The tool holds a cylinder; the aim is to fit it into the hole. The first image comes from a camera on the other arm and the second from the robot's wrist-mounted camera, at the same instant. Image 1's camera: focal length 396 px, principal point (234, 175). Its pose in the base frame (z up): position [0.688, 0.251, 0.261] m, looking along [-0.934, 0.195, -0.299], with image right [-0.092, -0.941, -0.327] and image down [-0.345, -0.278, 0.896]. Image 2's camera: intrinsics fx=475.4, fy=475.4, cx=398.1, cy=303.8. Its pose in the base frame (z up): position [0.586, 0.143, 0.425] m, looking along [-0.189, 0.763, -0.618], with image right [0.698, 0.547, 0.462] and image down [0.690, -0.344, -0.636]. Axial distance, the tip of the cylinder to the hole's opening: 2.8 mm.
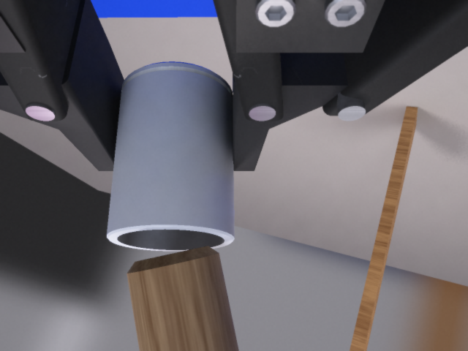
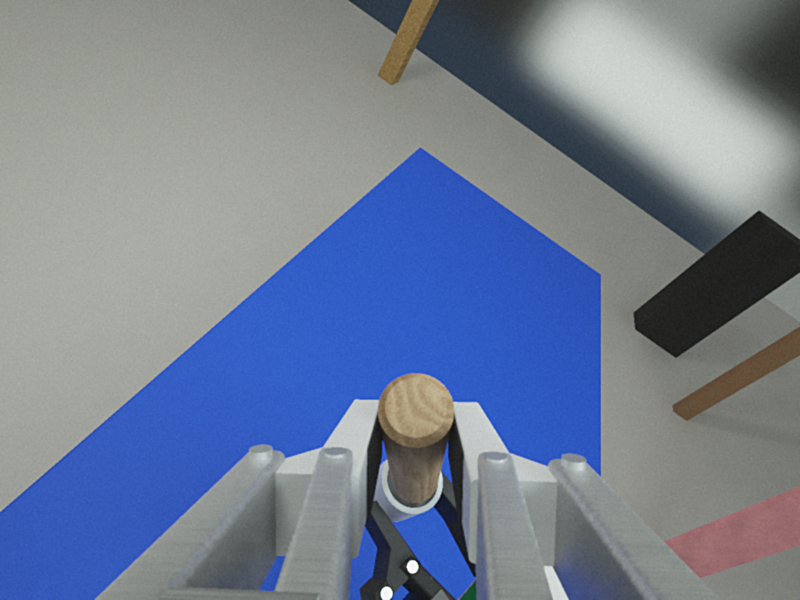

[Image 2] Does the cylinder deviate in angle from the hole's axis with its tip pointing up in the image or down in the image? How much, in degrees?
Down, 1 degree
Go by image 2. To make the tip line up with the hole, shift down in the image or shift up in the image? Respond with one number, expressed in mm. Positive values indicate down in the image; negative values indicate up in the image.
-0.3
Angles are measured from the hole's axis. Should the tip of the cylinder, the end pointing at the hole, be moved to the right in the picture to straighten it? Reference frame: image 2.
No
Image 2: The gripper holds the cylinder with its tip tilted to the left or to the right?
The tip is tilted to the right.
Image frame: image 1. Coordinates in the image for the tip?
(172, 253)
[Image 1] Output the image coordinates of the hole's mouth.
(171, 241)
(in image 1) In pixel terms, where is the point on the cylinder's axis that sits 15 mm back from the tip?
(185, 324)
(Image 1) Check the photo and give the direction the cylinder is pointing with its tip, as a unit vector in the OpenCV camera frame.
[-0.21, -0.97, 0.16]
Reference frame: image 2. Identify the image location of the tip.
(414, 479)
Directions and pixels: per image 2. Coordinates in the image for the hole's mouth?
(412, 479)
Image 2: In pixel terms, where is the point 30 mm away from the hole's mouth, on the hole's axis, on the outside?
(434, 465)
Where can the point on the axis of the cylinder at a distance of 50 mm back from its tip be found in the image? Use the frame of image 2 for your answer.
(415, 450)
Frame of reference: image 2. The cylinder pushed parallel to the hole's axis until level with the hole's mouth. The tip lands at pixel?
(412, 480)
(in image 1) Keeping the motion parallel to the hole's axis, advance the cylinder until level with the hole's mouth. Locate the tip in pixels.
(172, 240)
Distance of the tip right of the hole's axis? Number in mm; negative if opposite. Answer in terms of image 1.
0.2
